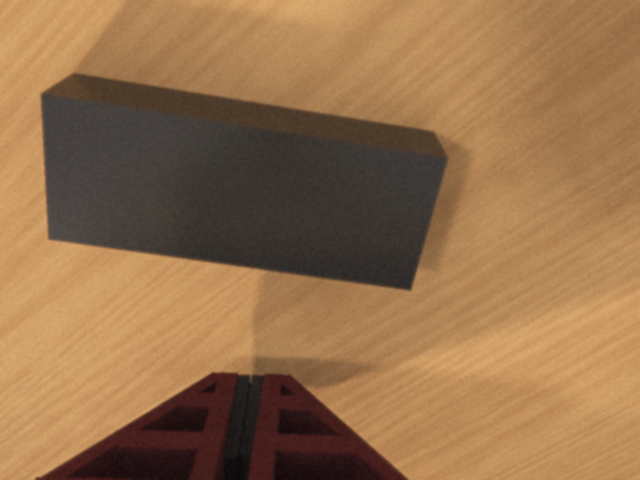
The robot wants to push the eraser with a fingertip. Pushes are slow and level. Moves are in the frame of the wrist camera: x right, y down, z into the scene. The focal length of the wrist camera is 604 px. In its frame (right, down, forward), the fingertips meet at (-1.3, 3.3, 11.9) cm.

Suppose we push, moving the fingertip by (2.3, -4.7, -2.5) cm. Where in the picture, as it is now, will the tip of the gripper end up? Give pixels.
(385, 148)

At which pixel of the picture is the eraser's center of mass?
(245, 184)

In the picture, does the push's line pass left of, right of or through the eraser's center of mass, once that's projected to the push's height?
Right of it

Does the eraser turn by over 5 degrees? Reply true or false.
true
